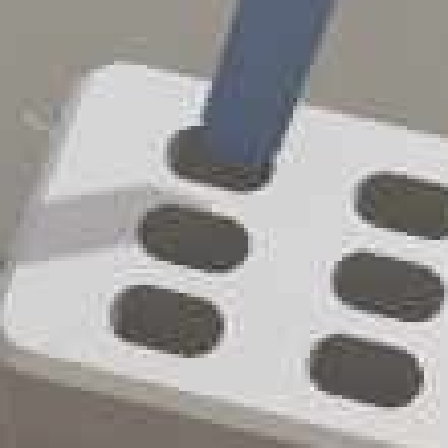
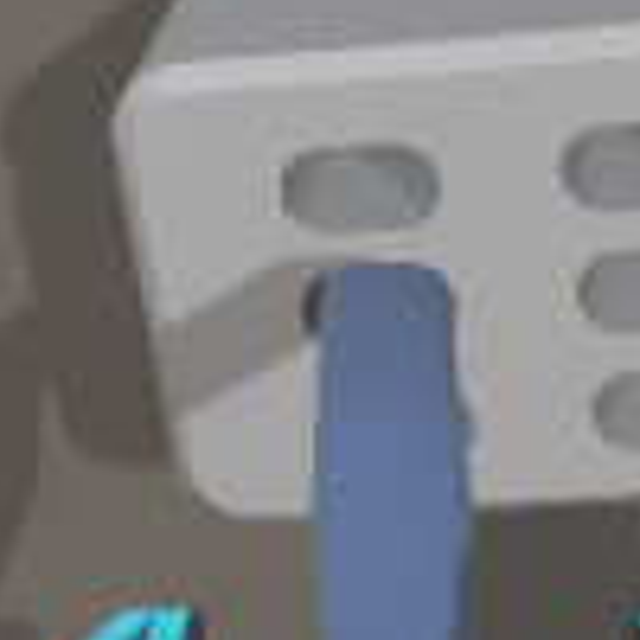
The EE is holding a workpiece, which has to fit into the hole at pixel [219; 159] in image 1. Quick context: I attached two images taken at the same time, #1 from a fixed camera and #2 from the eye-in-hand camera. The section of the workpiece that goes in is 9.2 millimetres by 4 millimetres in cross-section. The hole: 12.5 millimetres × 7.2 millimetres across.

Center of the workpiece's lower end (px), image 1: (232, 155)
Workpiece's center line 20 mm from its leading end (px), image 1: (276, 29)
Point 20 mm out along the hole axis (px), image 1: (221, 57)
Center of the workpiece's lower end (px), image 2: (385, 277)
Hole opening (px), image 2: (360, 189)
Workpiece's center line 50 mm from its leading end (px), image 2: (392, 520)
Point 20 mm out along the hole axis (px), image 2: (320, 313)
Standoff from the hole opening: 7.8 mm
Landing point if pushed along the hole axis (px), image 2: (398, 230)
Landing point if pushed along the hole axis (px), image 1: (232, 192)
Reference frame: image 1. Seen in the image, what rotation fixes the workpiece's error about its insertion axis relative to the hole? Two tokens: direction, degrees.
anticlockwise 8
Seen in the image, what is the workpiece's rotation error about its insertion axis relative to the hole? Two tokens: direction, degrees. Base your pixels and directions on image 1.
clockwise 8
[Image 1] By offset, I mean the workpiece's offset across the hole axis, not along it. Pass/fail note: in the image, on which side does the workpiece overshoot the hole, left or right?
Right
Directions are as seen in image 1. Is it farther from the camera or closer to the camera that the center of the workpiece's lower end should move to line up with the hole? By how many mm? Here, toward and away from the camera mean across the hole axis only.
Farther, 4.2 mm
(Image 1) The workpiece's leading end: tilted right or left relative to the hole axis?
Left
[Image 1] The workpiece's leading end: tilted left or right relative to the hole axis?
Left
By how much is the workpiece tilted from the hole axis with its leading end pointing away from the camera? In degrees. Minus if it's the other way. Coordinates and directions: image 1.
-8
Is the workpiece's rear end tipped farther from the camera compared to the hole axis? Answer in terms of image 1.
Yes
